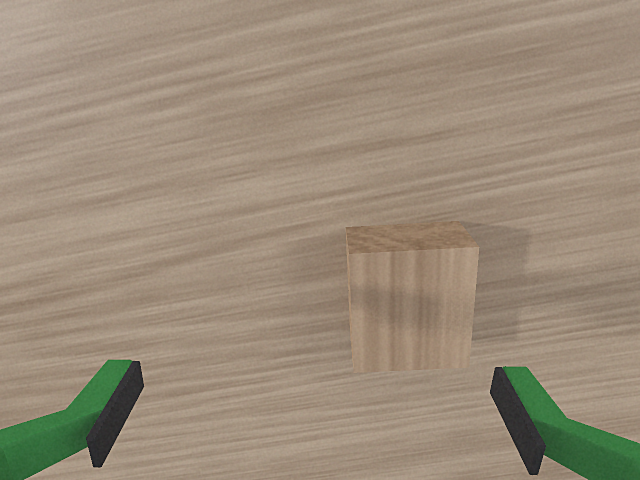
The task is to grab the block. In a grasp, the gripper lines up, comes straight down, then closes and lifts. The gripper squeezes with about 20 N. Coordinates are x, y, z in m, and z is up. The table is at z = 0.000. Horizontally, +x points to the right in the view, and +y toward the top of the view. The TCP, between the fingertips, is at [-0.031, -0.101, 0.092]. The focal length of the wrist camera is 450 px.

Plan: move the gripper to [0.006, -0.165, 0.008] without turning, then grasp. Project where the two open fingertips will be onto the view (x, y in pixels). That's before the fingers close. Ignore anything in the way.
[295, 365] and [489, 369]

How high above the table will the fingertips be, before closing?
0.008 m

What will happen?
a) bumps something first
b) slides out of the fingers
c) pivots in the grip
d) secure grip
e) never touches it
e

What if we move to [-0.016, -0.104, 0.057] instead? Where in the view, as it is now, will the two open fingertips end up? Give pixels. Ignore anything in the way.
[221, 316] and [498, 321]

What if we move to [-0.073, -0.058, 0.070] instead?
[5, 204] and [345, 210]

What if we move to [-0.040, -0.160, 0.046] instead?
[182, 413] and [413, 418]
